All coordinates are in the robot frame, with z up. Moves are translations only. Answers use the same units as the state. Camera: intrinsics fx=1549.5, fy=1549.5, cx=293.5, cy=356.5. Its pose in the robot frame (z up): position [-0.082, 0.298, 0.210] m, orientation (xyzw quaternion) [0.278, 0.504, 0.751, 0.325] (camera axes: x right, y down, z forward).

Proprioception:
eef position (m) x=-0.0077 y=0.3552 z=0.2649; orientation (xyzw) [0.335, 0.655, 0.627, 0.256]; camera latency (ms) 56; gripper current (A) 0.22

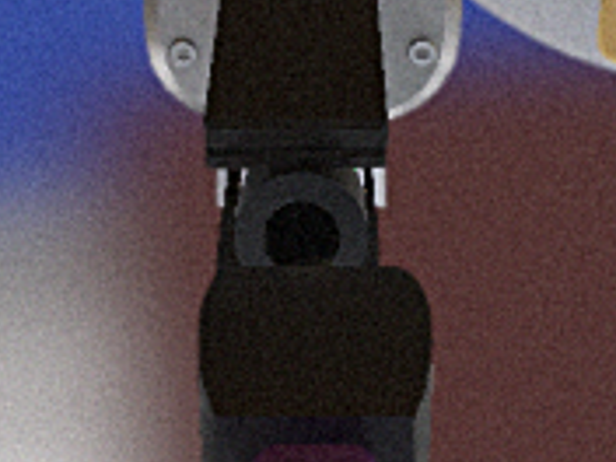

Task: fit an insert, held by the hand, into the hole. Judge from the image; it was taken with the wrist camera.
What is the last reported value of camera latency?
56 ms
